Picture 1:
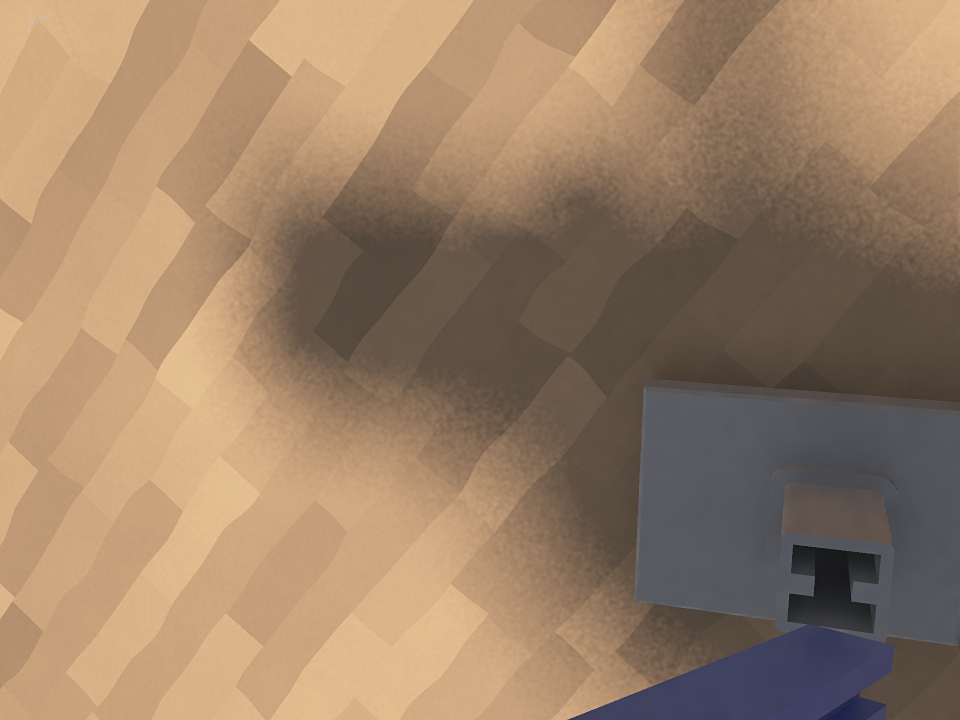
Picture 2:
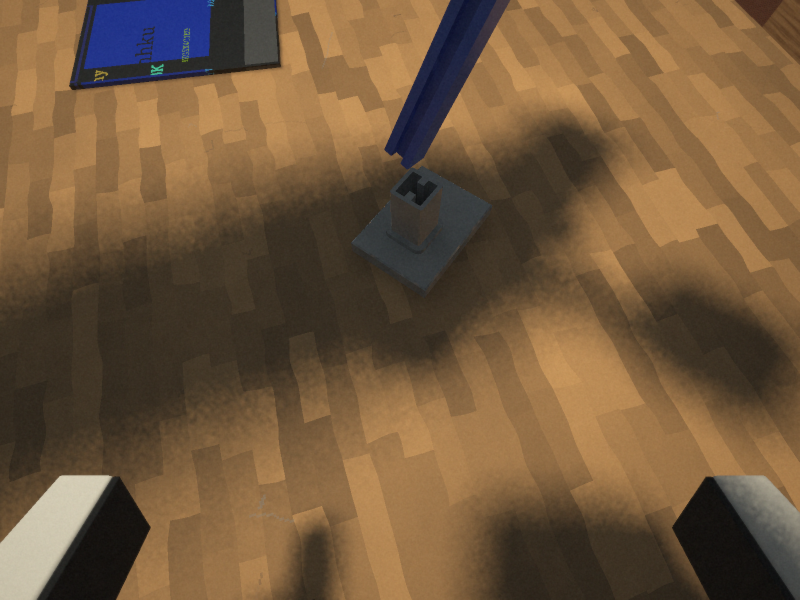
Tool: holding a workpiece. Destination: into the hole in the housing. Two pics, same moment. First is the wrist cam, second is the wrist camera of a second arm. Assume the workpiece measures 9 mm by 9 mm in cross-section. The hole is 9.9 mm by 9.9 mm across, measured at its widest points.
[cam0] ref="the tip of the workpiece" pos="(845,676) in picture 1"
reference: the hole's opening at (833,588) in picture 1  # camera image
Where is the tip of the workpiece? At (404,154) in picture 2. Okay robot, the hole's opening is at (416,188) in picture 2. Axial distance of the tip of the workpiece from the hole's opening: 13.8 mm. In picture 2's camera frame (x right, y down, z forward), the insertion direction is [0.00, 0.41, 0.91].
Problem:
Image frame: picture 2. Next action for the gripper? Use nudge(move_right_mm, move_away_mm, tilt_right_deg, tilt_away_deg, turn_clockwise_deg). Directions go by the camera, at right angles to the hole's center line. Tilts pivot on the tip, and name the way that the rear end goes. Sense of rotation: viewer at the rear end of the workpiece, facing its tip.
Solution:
nudge(4.2, -1.3, -21, -8, -1)
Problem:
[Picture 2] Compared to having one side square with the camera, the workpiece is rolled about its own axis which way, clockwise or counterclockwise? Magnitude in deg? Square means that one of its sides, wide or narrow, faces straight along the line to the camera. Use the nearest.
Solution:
Clockwise, 18°
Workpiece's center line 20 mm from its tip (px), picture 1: (783,712)
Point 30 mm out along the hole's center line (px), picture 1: (839,712)
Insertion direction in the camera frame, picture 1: [0.30, -0.17, 0.94]
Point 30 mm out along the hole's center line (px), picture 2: (420,113)
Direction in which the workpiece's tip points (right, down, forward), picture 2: [-0.37, 0.49, 0.79]
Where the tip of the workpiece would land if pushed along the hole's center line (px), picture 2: (403,184)
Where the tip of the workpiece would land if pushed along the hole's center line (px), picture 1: (841,623)
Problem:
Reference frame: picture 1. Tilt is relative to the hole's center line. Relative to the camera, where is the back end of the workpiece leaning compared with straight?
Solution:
Toward the camera
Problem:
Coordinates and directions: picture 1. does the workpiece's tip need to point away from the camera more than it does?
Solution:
no
